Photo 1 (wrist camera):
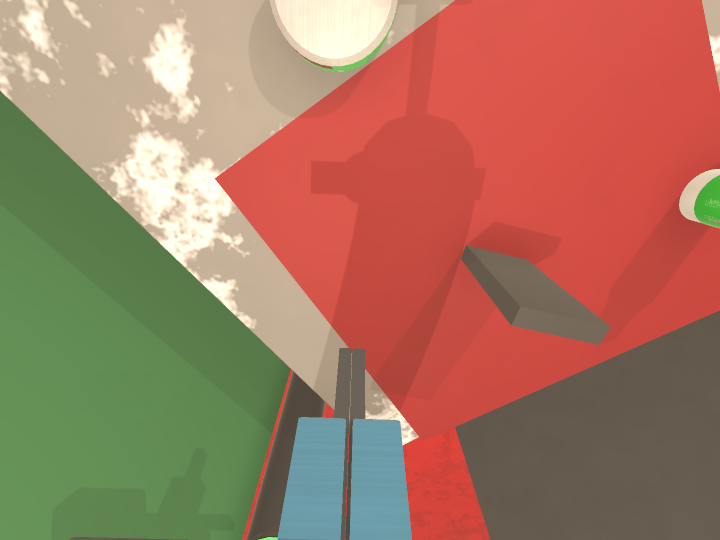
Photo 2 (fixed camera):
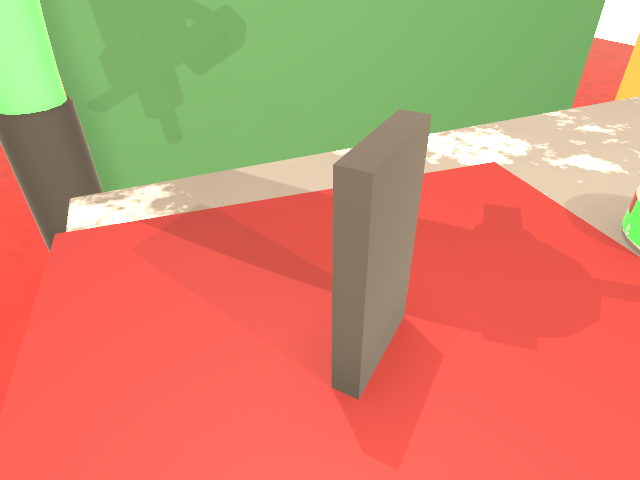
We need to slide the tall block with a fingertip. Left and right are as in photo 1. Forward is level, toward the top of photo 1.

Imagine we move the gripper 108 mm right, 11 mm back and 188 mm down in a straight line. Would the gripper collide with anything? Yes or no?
Yes
